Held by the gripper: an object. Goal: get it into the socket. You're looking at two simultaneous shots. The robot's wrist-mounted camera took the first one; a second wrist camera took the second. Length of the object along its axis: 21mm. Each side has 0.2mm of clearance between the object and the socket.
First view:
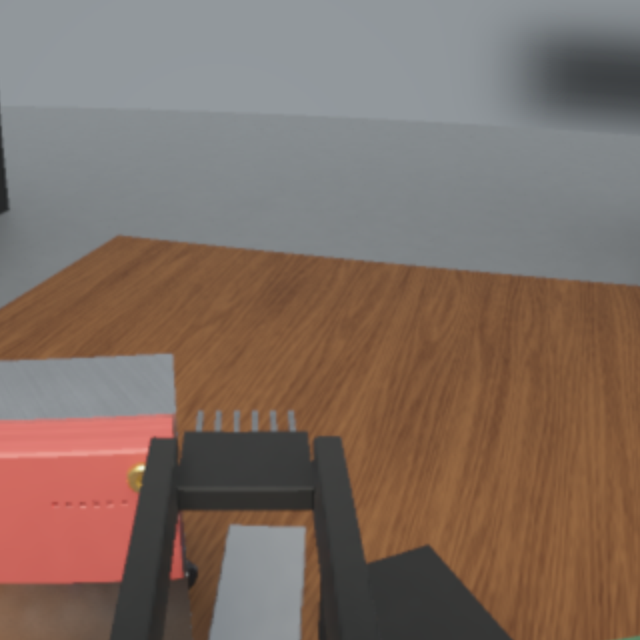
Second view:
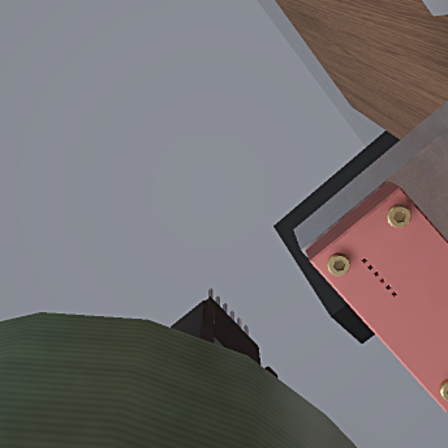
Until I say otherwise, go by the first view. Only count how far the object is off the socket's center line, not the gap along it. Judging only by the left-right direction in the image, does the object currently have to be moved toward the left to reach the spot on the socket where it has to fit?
Yes
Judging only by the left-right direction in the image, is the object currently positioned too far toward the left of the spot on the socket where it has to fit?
No
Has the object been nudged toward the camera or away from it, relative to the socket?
Toward it
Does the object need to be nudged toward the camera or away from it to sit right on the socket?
Away from it
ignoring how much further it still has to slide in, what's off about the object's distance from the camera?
it's too close
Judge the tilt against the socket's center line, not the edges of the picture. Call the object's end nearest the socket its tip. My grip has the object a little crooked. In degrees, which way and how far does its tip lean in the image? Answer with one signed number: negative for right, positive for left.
-6.2°
